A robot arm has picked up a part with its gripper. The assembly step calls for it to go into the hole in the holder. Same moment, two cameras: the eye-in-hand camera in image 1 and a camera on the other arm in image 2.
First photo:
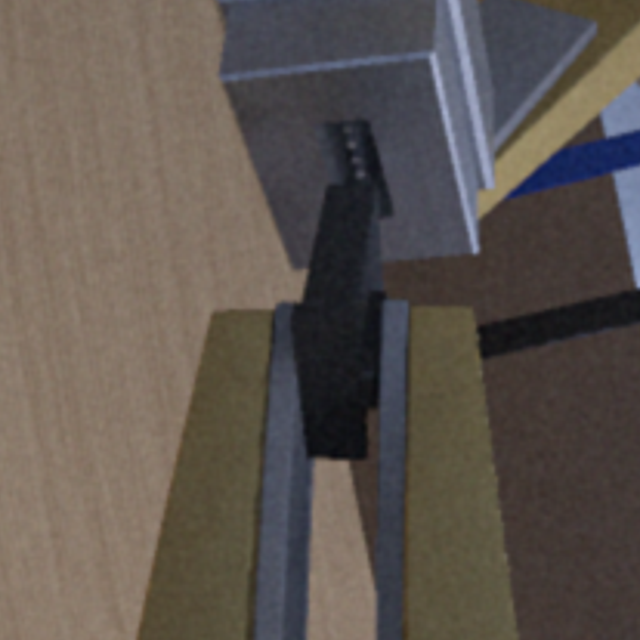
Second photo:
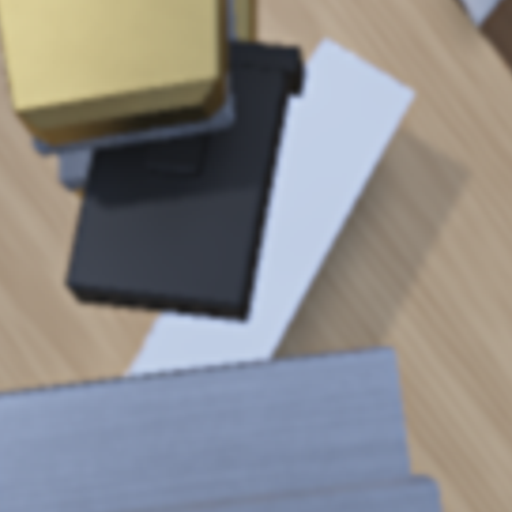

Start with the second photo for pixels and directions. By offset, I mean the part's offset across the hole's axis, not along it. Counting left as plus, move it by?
-2 mm

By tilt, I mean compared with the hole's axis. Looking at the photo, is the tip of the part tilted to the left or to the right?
To the left.
